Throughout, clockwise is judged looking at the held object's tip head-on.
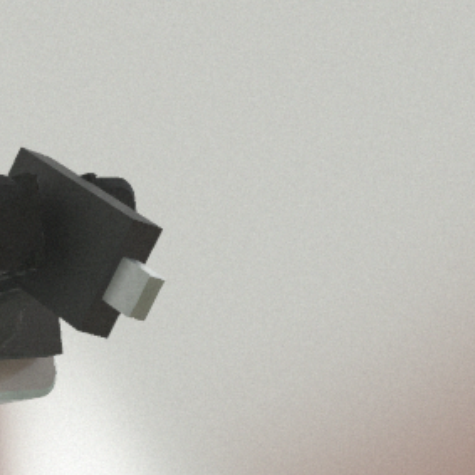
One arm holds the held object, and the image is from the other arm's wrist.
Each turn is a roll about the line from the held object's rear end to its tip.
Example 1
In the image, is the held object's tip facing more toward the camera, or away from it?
Toward
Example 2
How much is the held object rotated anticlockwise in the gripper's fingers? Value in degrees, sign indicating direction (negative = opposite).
-13.6
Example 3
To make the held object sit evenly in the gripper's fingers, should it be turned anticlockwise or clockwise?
Anticlockwise
